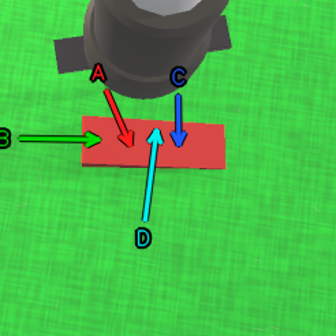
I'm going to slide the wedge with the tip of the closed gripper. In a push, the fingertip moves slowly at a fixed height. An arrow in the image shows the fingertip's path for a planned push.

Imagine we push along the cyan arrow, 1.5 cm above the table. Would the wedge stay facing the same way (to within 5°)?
No
